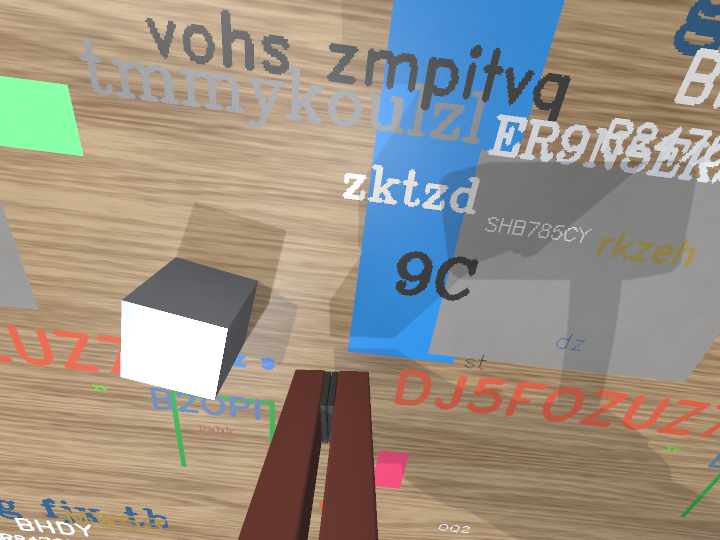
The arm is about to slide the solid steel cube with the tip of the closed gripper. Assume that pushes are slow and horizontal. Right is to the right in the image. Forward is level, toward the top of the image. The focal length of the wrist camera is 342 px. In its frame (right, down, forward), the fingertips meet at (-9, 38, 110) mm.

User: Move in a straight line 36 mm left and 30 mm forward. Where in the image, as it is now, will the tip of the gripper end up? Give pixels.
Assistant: (202, 307)

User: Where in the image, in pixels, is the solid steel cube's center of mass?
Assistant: (194, 325)

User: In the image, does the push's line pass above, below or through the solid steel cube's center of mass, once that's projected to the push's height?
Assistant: Above it

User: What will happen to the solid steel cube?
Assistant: It slides, and turns counterclockwise by about 35° (seen from above).

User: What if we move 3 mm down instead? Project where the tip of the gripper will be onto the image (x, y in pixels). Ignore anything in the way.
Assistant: (333, 382)

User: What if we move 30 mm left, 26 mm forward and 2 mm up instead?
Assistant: (223, 324)
